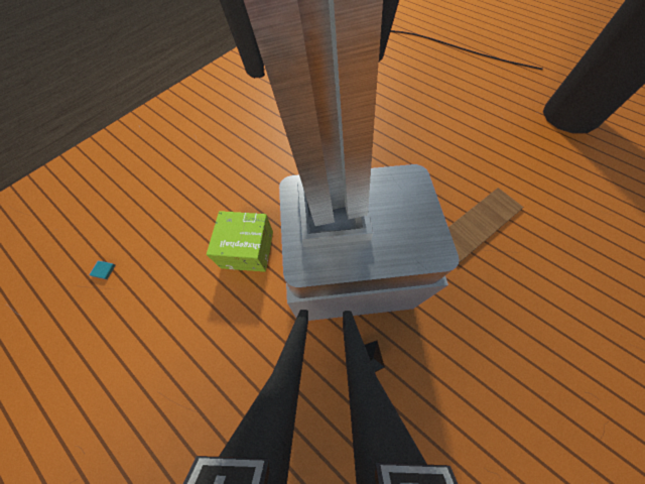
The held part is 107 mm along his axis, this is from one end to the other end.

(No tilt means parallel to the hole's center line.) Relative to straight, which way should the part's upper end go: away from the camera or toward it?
Its upper end should go away from the camera.
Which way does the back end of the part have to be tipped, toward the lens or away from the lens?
Away from the lens
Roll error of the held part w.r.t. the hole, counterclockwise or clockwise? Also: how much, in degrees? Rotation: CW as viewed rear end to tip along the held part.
counterclockwise, 3.3°
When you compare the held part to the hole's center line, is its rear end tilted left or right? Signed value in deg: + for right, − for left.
-6.1
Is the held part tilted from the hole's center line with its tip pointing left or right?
right
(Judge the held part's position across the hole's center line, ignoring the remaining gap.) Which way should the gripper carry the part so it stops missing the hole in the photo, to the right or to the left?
It should carry it to the left.
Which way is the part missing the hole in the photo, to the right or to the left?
It's missing it to the right.
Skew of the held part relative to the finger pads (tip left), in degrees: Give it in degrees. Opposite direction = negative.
-6.3
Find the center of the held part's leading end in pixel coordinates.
(336, 198)
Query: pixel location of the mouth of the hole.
(333, 206)
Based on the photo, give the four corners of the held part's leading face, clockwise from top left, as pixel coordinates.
(307, 183), (356, 173), (367, 215), (315, 226)
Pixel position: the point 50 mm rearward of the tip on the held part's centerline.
(327, 131)
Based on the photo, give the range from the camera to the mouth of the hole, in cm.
16.0 cm
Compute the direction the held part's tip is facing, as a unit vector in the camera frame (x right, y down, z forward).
[0.12, 0.41, 0.91]
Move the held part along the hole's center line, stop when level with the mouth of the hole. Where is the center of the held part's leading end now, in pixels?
(336, 203)
